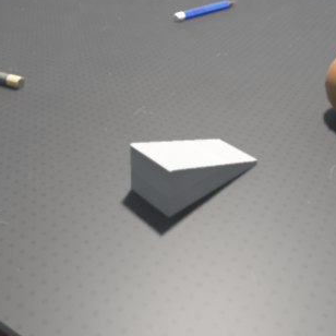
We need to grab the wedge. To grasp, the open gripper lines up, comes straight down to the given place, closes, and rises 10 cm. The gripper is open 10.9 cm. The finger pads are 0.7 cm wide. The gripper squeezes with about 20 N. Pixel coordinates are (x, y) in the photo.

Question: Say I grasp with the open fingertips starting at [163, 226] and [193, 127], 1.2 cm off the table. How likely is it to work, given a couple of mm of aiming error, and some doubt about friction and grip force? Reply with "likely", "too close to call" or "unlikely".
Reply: too close to call
